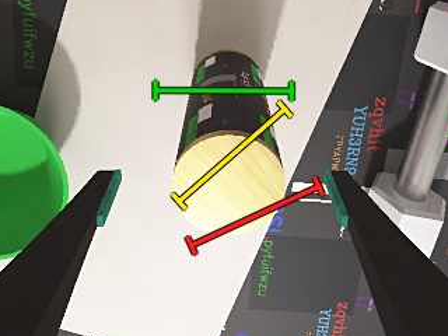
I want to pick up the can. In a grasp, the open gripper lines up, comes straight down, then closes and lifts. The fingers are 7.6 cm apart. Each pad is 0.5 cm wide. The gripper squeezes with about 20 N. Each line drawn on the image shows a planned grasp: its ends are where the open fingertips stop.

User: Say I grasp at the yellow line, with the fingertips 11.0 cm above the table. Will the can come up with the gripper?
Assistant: Yes.
